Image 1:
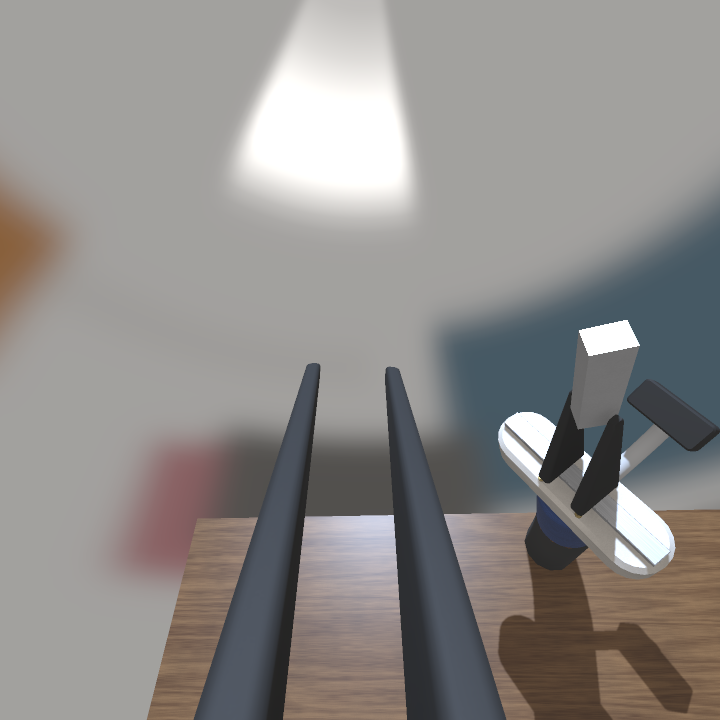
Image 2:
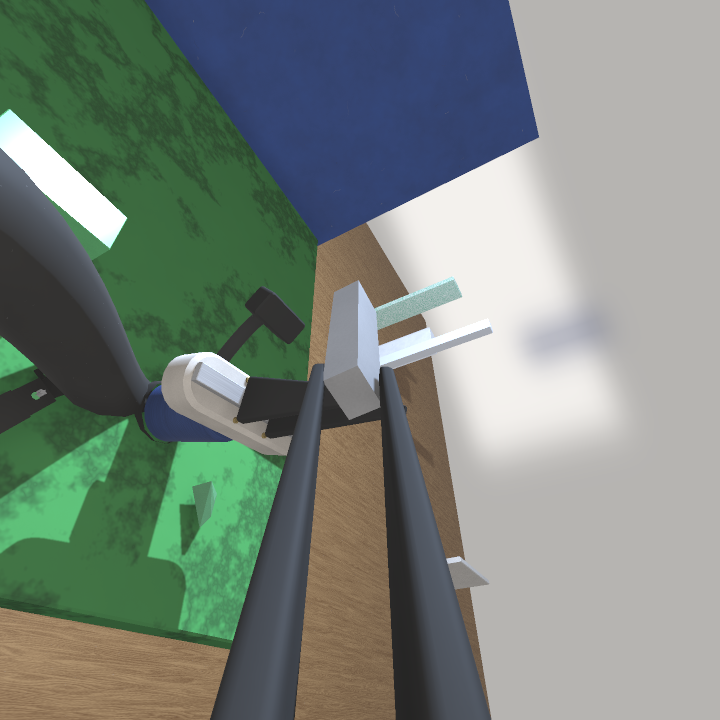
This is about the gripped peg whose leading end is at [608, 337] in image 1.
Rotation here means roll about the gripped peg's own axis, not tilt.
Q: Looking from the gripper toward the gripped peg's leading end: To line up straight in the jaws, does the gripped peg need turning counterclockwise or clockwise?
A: Clockwise
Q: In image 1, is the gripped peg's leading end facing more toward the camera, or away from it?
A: Toward
